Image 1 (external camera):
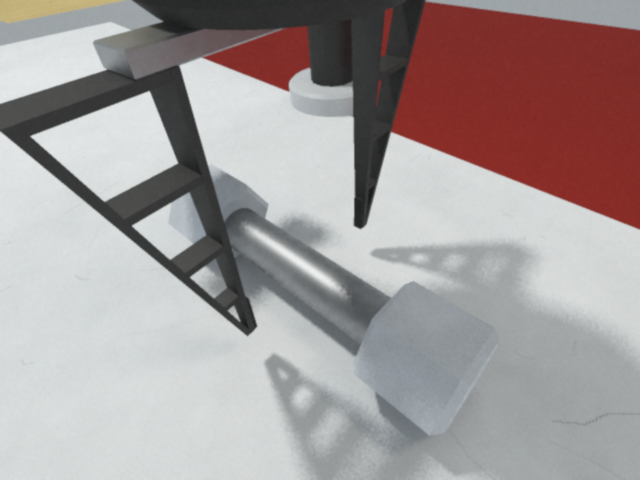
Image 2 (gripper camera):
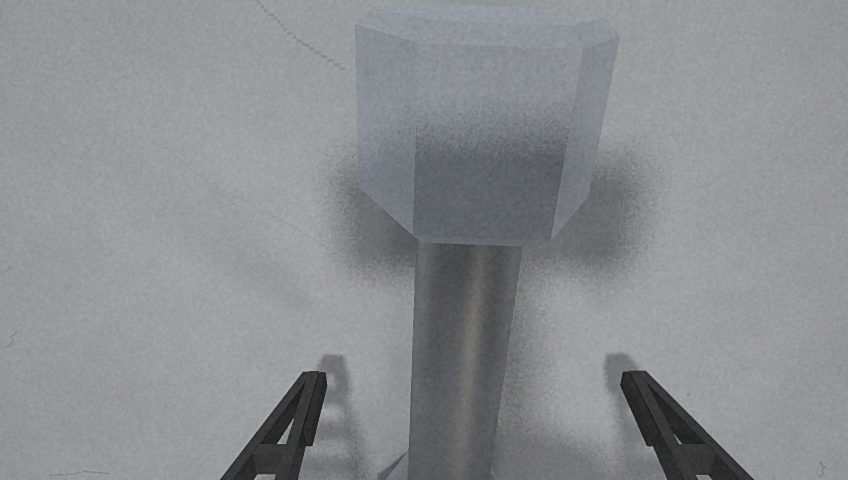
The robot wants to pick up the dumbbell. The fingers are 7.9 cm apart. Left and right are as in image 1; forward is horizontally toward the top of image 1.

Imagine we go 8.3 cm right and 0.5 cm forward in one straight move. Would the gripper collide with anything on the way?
Yes
